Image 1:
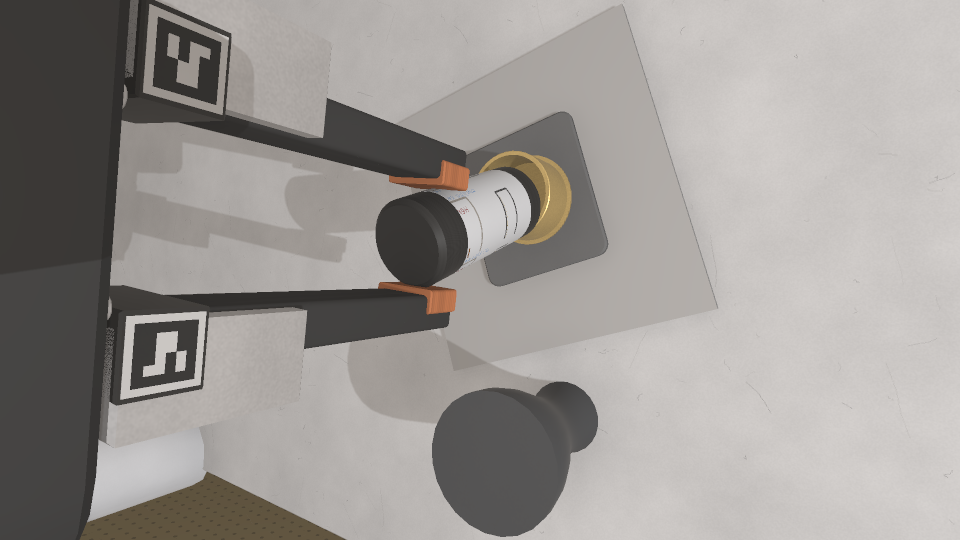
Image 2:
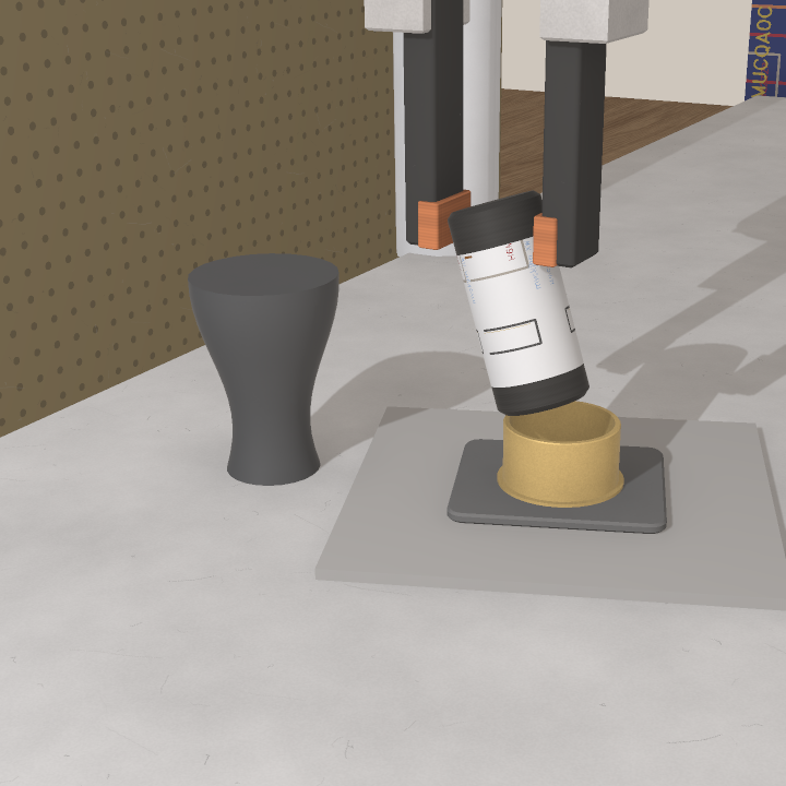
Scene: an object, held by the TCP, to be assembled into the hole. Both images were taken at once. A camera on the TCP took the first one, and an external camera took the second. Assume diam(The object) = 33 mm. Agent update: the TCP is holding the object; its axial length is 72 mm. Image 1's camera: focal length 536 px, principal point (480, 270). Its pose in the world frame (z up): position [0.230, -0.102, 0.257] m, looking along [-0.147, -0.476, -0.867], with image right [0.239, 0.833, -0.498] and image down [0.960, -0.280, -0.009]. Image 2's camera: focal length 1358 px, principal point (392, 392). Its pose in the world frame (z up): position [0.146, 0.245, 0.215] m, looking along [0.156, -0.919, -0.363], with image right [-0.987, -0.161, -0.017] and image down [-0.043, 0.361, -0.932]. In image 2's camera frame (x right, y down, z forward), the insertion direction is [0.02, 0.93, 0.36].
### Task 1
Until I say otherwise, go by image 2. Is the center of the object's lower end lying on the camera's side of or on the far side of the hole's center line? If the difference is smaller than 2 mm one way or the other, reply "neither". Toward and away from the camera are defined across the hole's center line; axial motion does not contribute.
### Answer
Camera's side
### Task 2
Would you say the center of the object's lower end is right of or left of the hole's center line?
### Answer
Left
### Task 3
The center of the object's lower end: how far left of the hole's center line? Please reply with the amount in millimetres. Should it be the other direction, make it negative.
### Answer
6.1
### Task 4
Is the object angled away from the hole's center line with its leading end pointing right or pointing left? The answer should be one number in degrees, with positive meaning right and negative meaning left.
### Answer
16
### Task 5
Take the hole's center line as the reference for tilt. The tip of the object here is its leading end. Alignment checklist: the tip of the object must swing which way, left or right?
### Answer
left
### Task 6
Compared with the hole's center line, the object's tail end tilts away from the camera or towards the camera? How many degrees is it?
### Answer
Away, 11°
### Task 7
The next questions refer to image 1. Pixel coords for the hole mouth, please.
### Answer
(509, 194)
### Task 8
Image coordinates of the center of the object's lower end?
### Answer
(510, 202)
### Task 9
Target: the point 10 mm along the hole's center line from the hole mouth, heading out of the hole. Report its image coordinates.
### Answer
(499, 191)
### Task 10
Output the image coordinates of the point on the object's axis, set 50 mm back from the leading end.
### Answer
(444, 229)
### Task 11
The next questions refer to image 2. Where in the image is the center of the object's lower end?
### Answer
(544, 403)
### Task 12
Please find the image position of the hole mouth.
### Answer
(561, 420)
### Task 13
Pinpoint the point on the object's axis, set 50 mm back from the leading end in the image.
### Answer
(508, 264)
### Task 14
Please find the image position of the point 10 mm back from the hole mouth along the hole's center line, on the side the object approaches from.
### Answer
(562, 394)
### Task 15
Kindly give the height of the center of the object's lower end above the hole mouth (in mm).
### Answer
7.4 mm
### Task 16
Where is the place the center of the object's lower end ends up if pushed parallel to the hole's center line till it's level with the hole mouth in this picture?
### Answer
(544, 423)
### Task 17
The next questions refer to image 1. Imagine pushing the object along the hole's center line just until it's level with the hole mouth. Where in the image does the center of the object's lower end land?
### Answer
(517, 204)
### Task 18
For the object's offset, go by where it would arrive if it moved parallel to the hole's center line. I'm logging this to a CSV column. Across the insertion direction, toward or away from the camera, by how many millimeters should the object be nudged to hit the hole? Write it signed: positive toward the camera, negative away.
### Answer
-5.7
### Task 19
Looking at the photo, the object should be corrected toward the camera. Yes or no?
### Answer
No
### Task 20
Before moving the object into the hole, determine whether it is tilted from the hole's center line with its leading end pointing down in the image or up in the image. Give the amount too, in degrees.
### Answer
Up, 19°
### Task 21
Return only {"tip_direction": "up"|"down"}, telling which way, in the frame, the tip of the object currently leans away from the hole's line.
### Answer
{"tip_direction": "up"}
